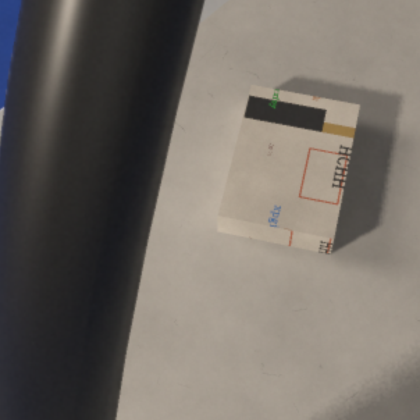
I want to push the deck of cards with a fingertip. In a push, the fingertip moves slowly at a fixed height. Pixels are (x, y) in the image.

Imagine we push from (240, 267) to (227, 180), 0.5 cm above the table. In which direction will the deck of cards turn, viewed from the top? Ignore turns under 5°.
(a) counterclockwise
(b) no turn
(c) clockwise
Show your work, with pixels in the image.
In the image, it goes mostly up.
The center of mass is at (289, 167).
The push's line passes left of the center of mass.
Pushing up, left of the center of mass, turns it clockwise.
Answer: c
